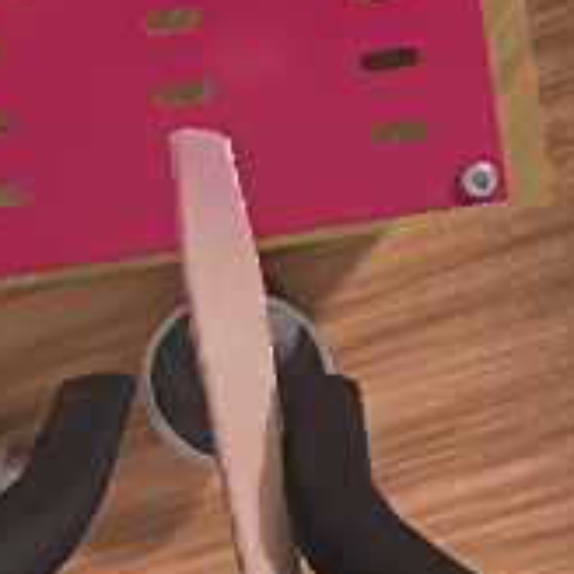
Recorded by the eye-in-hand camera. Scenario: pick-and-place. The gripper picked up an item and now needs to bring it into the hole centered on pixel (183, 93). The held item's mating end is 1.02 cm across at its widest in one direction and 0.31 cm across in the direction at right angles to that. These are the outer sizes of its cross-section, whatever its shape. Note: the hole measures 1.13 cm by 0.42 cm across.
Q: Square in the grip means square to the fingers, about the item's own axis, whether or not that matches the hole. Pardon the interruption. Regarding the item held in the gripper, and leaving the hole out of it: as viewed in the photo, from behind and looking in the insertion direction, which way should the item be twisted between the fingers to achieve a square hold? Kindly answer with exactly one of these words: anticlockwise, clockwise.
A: anticlockwise
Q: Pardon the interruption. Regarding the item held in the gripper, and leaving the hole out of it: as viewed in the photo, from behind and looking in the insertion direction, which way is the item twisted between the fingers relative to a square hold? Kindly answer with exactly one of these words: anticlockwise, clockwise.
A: clockwise
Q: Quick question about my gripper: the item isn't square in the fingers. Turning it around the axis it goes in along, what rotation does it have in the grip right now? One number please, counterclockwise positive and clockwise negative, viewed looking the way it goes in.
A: -10°
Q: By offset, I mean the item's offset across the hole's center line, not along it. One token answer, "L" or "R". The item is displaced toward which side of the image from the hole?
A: R
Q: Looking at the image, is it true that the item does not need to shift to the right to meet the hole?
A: Yes
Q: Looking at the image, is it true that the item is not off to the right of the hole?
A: No
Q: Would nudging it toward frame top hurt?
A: No
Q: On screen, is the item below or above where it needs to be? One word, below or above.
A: below
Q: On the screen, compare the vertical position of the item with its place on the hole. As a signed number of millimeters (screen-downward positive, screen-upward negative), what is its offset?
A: +2 mm
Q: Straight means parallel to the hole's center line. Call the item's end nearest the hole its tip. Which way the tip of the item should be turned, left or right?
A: It should be turned to the right.
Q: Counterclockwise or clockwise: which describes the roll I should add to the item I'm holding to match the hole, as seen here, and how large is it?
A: Counterclockwise, 18°.
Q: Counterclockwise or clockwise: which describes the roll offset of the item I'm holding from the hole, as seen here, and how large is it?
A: Clockwise, 18°.
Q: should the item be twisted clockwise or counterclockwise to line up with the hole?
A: counterclockwise
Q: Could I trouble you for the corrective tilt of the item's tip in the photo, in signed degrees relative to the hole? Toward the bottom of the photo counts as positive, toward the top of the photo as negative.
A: +4°
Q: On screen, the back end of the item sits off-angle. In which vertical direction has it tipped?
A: Down
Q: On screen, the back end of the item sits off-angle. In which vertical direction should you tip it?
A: Up
